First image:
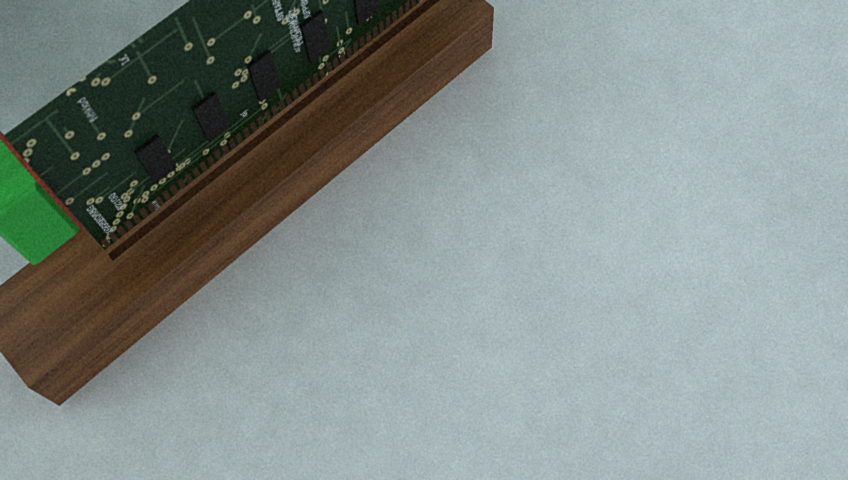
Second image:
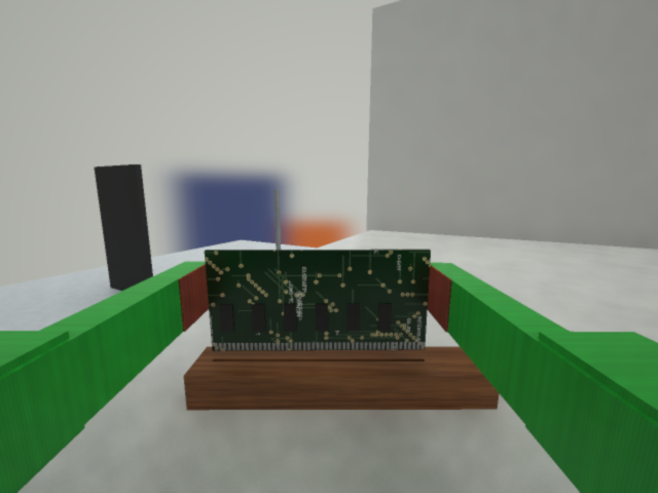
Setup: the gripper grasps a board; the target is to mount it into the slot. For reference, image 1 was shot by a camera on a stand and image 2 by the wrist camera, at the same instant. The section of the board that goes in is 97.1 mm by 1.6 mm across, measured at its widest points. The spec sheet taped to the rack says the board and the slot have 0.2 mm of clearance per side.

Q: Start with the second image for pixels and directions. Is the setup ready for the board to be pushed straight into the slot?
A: Yes. It's lined up and straight, so guide it straight in.

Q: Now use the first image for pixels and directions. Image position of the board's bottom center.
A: (278, 109)

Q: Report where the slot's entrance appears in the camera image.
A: (282, 120)

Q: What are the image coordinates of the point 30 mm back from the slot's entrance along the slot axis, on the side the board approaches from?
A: (256, 43)

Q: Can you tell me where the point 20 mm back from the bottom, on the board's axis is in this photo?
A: (262, 58)

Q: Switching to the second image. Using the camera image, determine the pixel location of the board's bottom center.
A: (319, 349)

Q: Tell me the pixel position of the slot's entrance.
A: (319, 360)

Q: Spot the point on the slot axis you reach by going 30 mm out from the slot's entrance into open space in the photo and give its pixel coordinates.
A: (318, 298)

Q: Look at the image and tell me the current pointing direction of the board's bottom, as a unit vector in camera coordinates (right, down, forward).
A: [0.00, 0.98, 0.17]

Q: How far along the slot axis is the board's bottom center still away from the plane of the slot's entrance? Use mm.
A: 5.1 mm

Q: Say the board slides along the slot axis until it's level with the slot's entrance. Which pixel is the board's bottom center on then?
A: (319, 359)

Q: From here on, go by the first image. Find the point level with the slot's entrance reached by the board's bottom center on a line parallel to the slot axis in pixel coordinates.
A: (282, 121)
